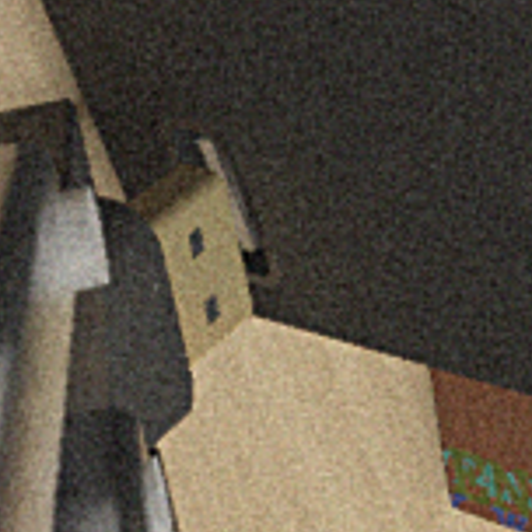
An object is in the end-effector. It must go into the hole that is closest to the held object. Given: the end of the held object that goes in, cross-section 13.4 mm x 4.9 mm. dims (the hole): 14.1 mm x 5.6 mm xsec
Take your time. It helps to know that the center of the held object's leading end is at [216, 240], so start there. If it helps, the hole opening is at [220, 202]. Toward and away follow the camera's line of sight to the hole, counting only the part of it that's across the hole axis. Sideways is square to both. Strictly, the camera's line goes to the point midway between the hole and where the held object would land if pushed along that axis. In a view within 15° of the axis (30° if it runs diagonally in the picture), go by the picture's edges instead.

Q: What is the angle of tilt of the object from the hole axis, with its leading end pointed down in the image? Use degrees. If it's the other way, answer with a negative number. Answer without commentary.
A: 4

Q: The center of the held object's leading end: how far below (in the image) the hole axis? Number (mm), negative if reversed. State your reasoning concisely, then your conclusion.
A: Leading end at [216, 240], hole at [220, 202]
Gap along the axis ≈ 2.3 mm
Pushed straight in, it lands at [234, 222]
Its miss has a component of 23.9 px down in the image
Scale that way ≈ 12.78 px/mm
Offset = 23.9 / 12.78 = 1.9 mm
Answer: 1.9

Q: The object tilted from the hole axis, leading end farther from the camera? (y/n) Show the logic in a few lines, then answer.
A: If it were straight, the object would be seen about 60° from end-on
It's seen about 50° from end-on
Its tail end leans 60 - 50 = 10° closer to the camera, so its leading end points farther from the camera
Answer: Yes

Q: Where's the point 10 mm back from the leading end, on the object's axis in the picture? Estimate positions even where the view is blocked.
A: [137, 304]

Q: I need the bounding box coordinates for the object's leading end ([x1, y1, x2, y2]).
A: [175, 160, 257, 319]

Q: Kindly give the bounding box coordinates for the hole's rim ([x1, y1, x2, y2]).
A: [172, 128, 269, 275]

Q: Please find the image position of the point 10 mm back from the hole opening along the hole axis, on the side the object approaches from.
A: [140, 279]

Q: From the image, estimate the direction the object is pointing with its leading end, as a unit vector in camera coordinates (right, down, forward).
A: [0.66, -0.38, 0.65]

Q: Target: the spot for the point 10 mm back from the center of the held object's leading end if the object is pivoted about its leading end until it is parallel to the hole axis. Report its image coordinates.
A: [134, 319]
